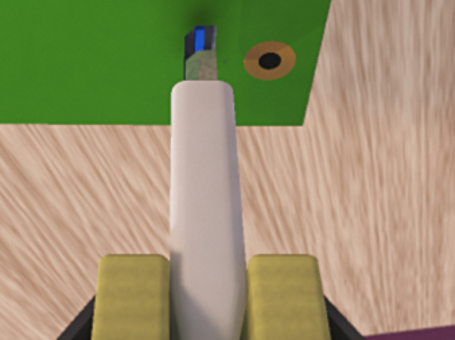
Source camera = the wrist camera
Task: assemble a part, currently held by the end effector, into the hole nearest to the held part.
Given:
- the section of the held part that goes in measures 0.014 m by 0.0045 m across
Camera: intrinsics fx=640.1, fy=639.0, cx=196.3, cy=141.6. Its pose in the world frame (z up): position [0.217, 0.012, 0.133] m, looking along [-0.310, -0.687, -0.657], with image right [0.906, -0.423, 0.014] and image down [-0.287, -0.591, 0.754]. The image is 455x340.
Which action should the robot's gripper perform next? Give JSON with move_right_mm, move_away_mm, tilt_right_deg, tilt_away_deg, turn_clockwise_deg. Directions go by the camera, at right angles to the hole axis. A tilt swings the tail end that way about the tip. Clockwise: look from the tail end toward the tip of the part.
{"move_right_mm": 0.0, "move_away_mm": 0.0, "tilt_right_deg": 0, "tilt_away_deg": 0, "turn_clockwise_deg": 0}
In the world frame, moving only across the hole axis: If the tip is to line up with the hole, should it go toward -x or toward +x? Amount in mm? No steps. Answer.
0.0 mm
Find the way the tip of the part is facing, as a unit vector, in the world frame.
[0.00, 0.00, -1.00]
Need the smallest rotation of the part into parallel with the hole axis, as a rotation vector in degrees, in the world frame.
[0, 0, 0]
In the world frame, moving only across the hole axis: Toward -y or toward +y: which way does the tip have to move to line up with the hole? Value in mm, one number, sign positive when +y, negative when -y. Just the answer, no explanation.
0.0
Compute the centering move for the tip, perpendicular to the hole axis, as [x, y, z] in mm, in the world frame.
[0.0, 0.0, 0.0]
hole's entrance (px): (199,60)
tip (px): (199,82)
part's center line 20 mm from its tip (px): (202,181)
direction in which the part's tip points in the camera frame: [-0.02, -0.75, 0.66]
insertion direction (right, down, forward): [-0.01, -0.75, 0.66]
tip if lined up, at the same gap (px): (199,82)
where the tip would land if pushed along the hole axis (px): (199,60)
